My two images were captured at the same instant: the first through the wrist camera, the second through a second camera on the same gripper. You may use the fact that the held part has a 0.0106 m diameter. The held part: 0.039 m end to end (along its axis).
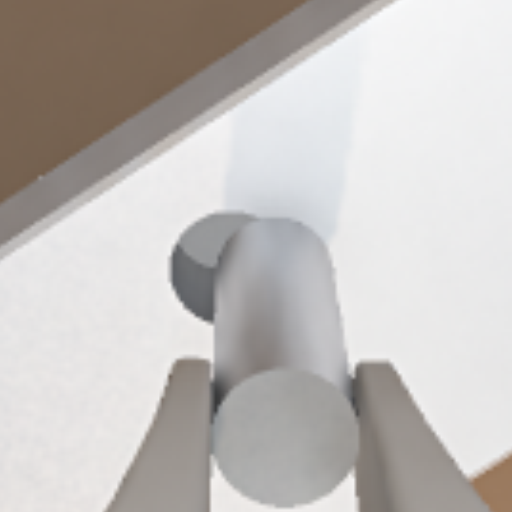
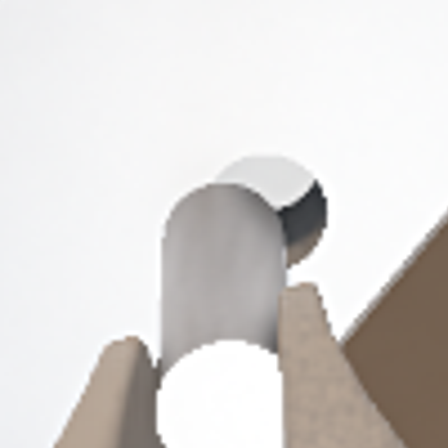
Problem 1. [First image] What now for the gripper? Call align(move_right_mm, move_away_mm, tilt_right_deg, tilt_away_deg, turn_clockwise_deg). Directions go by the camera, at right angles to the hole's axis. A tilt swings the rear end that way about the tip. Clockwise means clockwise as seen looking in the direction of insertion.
align(-4.0, -0.1, 1, 0, 0)
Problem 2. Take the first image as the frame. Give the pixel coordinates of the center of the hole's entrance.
x=229, y=269
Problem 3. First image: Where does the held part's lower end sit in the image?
x=274, y=273
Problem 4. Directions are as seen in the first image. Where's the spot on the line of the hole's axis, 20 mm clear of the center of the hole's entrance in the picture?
x=234, y=340
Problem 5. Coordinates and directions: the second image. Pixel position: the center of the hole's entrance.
x=265, y=213
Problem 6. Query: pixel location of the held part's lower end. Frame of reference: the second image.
x=223, y=241
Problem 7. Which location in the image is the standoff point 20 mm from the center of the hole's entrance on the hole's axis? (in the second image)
x=268, y=291
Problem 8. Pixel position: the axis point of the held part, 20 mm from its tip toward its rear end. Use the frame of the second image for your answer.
x=226, y=319
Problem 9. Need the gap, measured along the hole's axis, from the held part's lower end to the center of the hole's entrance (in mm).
2.6
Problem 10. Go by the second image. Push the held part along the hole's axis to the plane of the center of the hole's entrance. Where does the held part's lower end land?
x=223, y=231
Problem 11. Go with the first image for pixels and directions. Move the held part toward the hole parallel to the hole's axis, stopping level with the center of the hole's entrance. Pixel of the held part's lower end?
x=273, y=265
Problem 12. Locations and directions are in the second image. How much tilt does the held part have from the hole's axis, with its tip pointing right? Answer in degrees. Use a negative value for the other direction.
-1
